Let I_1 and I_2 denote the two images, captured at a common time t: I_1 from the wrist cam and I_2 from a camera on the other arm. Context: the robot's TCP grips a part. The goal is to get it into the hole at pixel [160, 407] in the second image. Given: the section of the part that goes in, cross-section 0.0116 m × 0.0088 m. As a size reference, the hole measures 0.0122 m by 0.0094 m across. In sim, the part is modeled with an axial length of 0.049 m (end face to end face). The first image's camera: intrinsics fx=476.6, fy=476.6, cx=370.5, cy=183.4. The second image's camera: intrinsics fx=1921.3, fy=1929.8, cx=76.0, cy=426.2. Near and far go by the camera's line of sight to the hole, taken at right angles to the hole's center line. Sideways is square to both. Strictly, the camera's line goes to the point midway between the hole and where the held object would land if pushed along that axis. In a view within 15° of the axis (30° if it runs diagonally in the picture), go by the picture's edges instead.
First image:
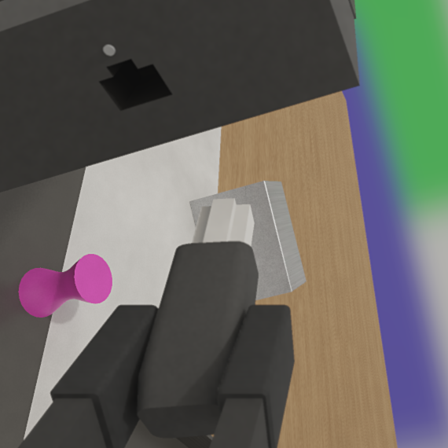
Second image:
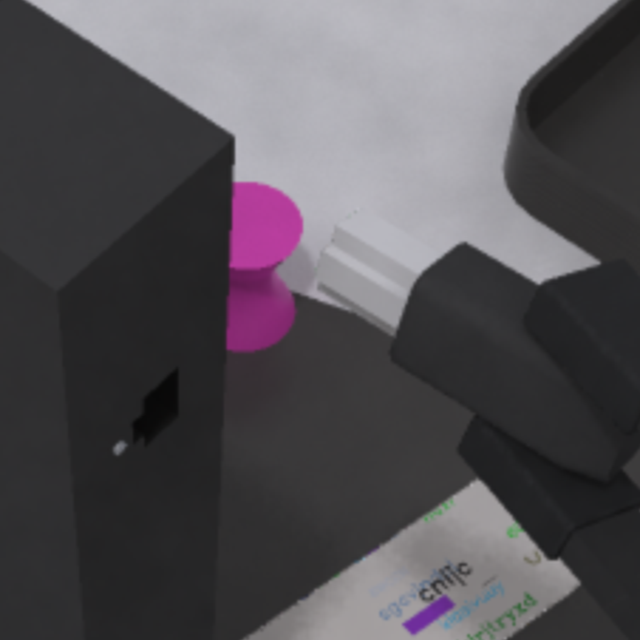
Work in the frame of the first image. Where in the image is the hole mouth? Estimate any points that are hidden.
(136, 88)
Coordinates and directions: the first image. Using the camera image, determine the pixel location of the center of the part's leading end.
(228, 214)
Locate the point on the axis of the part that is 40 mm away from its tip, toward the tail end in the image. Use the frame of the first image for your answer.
(197, 368)
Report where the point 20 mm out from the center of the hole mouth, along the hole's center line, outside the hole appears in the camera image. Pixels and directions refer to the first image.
(98, 144)
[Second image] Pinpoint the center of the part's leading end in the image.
(338, 248)
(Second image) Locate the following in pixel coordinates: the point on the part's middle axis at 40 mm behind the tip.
(579, 392)
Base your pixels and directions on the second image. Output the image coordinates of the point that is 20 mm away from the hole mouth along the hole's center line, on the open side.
(273, 491)
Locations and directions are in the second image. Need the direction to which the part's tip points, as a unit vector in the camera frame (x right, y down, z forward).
[-0.76, -0.52, 0.39]
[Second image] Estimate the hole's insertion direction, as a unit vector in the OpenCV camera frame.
[-0.73, -0.55, 0.40]
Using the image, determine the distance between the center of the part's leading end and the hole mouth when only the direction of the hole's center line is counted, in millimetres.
1.6 mm
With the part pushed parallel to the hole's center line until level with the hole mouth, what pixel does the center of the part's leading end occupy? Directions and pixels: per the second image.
(329, 242)
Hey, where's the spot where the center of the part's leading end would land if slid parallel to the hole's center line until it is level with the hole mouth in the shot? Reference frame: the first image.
(229, 209)
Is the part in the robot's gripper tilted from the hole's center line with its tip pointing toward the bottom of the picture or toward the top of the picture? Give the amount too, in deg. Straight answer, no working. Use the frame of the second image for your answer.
Down, 2.5°
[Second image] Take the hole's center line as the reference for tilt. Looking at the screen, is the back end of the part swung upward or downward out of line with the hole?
upward
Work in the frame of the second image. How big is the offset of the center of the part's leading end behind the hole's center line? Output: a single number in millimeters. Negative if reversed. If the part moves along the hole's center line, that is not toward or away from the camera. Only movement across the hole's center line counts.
16.5
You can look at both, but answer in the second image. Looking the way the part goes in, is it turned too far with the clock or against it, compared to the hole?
With it
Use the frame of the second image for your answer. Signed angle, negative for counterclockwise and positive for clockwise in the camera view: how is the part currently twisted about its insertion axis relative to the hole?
16.8°
